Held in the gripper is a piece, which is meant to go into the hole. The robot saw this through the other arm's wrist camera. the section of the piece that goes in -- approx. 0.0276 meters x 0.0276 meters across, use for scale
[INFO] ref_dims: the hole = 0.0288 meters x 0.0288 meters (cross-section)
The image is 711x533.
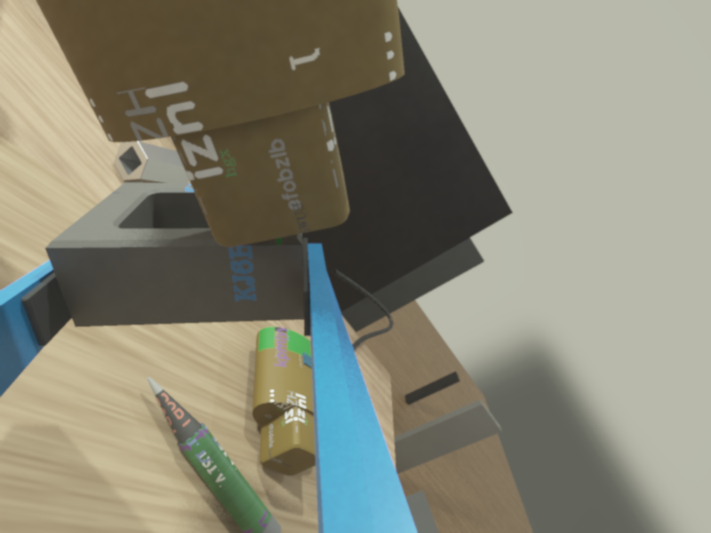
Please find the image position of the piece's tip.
(287, 209)
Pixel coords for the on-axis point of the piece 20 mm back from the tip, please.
(259, 117)
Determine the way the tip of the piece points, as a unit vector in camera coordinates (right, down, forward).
[0.19, 0.82, 0.54]
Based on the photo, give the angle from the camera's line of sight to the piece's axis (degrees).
67
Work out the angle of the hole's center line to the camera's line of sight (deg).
70
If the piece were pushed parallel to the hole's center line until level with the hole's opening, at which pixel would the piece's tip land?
(288, 242)
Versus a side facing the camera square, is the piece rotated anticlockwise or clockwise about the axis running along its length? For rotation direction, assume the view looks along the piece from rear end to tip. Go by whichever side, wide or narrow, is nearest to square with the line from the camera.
clockwise
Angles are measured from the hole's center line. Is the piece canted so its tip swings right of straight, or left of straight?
Right
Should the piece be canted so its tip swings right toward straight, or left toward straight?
Left
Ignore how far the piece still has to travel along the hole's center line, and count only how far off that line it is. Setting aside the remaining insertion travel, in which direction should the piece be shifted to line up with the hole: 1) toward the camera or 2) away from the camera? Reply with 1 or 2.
2
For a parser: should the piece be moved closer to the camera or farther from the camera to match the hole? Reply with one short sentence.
It should be moved farther from the camera.
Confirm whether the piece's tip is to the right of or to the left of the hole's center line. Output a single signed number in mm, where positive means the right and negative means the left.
23.7
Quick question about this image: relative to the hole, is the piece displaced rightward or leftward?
It's displaced rightward.
